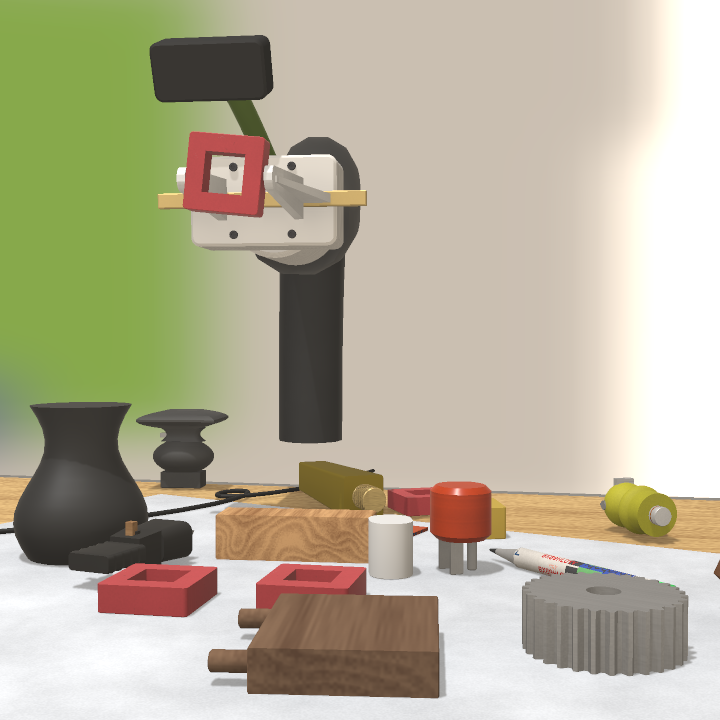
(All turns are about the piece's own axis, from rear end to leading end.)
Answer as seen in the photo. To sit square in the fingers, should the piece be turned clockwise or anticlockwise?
anticlockwise
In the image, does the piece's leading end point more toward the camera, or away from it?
toward
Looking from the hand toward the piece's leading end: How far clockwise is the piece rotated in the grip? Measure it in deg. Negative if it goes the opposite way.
-6
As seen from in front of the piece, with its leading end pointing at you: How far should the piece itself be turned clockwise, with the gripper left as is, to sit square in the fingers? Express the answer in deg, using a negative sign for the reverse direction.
-6
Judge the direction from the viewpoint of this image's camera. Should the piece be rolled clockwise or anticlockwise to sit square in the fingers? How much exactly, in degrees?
anticlockwise, 6°
